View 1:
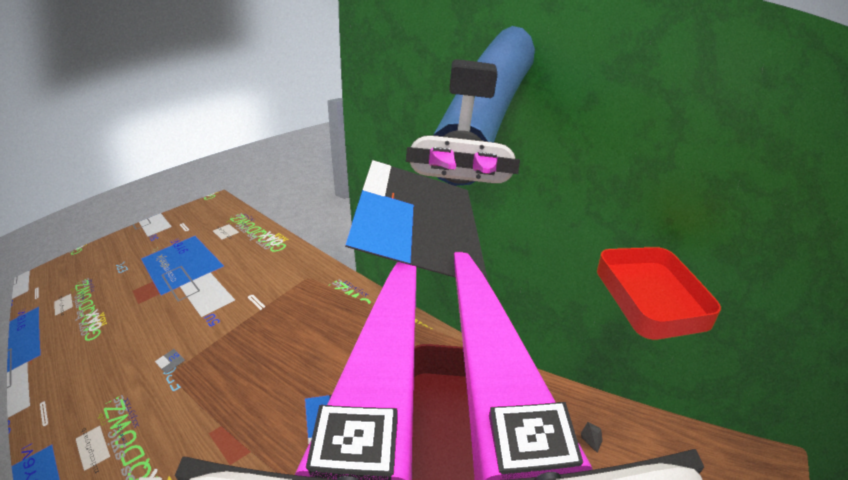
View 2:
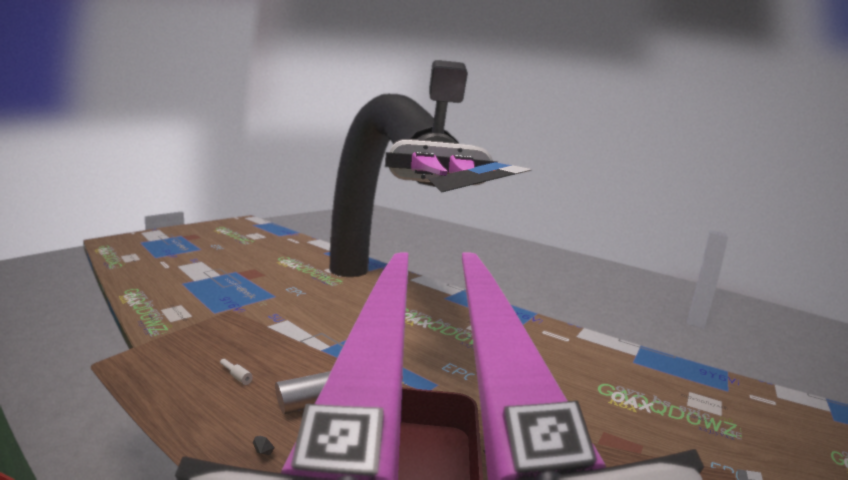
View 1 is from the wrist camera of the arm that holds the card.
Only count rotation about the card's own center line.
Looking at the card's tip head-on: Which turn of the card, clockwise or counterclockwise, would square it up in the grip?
Clockwise

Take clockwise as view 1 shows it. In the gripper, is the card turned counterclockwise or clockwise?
Clockwise

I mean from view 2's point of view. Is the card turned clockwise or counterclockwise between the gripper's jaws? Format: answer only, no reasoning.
Counterclockwise

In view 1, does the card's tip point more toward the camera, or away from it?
Away
